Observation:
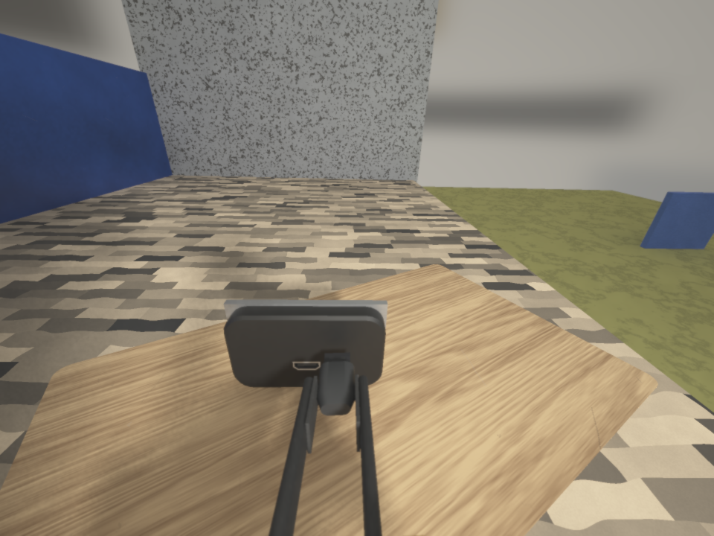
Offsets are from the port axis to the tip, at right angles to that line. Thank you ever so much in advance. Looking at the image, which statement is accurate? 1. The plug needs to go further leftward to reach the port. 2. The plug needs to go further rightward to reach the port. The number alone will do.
1
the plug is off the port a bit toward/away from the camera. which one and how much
toward, 16 mm
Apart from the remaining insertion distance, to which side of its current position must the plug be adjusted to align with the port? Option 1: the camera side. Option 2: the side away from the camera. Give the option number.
2
